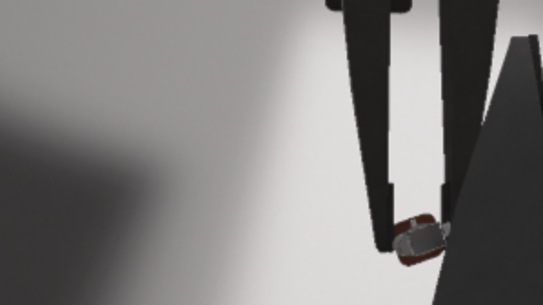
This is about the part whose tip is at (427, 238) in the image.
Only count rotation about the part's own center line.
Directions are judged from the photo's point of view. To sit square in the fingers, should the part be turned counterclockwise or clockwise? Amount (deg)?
17.5° clockwise
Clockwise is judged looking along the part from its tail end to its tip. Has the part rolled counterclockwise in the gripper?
no
